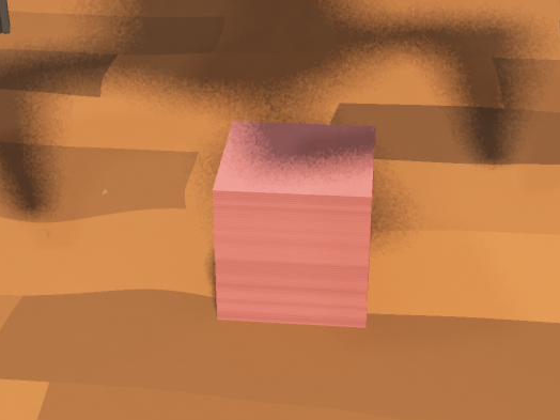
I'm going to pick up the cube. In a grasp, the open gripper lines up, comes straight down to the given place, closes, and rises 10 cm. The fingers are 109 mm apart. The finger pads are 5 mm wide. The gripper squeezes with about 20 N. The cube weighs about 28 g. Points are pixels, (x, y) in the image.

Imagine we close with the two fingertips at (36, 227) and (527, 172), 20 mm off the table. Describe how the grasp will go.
It's held firmly, and lifts cleanly.
